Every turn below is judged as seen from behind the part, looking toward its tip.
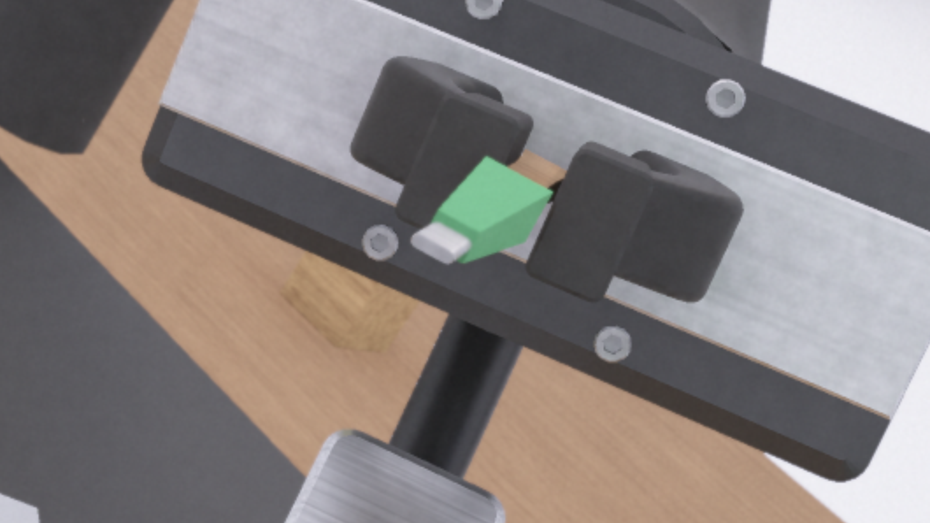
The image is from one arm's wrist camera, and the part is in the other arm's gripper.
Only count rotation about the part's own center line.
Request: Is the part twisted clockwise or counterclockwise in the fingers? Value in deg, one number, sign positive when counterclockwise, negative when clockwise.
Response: 5
